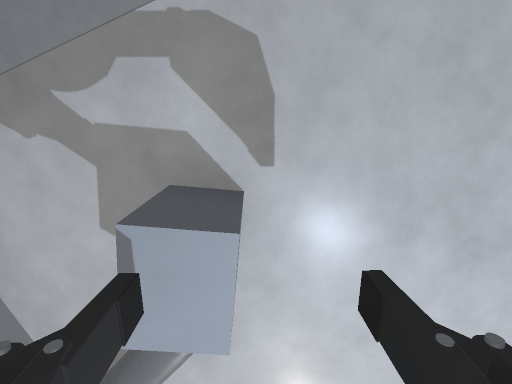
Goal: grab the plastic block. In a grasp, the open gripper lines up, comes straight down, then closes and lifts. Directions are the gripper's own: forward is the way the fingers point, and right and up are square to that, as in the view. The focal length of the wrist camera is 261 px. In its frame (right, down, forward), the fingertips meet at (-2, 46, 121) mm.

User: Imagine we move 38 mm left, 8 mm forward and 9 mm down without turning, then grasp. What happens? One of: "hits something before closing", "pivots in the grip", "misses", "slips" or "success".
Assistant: misses

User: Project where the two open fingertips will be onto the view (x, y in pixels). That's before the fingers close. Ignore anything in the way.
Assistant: (72, 301) and (277, 298)

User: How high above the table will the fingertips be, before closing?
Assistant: 98 mm

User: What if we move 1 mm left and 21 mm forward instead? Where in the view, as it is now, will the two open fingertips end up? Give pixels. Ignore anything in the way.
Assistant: (155, 269) and (342, 266)

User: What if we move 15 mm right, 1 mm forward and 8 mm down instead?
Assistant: (175, 305) and (387, 303)
